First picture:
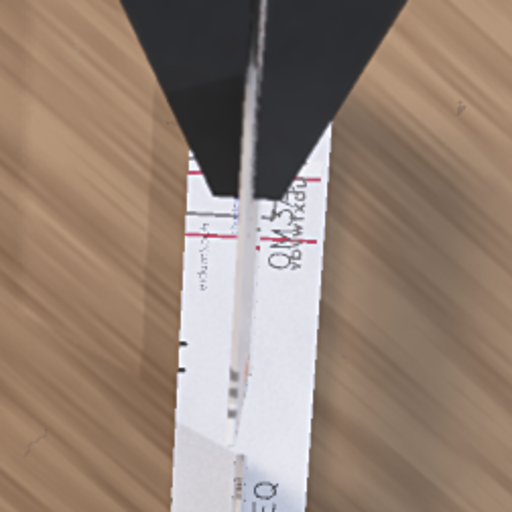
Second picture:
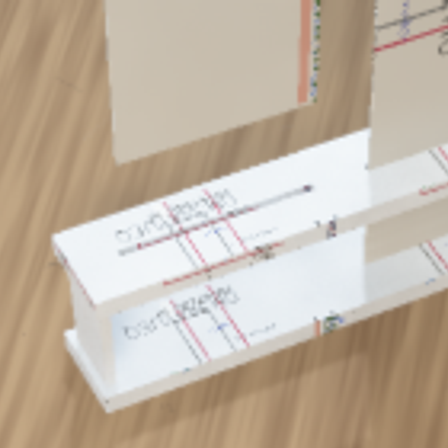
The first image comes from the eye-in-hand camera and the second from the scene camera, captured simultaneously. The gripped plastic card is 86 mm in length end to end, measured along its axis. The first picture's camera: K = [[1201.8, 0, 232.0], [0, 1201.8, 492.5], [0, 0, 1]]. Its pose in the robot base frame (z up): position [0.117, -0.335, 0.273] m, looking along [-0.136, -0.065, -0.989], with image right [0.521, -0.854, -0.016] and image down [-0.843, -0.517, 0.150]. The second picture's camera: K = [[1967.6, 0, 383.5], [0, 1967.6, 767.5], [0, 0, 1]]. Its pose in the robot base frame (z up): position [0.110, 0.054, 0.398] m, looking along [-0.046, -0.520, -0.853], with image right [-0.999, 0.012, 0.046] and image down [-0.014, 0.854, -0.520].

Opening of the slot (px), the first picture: (254, 229)
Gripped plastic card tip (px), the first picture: (255, 221)
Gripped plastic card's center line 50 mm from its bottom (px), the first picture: (251, 198)
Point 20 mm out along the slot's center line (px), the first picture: (255, 221)
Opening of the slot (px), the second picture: (217, 219)
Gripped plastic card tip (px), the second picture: (217, 132)
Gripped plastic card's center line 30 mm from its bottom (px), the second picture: (216, 29)
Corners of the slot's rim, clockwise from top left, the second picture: (117, 250), (311, 183), (315, 189), (120, 256)
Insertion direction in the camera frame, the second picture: [-0.05, 0.52, 0.85]
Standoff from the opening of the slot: 28 mm
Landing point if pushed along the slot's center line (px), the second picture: (220, 218)
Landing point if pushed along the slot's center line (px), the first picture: (254, 232)
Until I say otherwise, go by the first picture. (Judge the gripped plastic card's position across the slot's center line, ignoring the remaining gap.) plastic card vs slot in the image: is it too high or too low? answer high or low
low
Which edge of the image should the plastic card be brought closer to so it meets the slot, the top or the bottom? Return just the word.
top
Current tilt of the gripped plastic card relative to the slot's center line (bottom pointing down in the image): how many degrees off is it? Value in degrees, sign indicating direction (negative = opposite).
-1
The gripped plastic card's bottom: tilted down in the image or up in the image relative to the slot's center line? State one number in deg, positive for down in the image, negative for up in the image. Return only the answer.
-1
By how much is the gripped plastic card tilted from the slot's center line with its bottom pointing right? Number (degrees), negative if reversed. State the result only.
1
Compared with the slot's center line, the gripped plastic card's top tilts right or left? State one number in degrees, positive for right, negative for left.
-1
